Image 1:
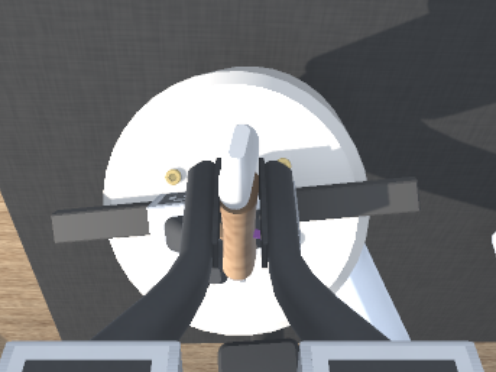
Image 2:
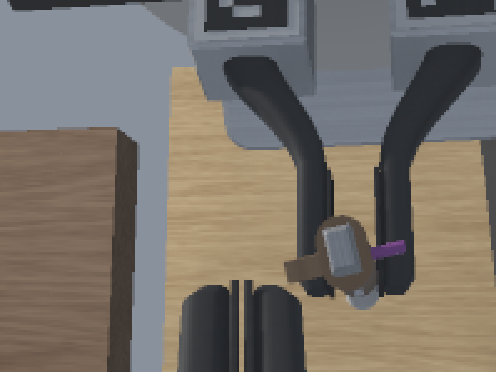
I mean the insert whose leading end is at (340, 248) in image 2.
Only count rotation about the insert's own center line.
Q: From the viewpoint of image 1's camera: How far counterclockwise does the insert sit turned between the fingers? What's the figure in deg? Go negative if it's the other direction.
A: -11
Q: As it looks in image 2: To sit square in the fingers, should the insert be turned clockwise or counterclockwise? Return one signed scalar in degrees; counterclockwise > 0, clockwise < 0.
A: -11
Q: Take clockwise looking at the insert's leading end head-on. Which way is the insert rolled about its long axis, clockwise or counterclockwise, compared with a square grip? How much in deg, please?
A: Counterclockwise, 11 degrees
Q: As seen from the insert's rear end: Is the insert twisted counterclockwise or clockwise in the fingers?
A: Clockwise
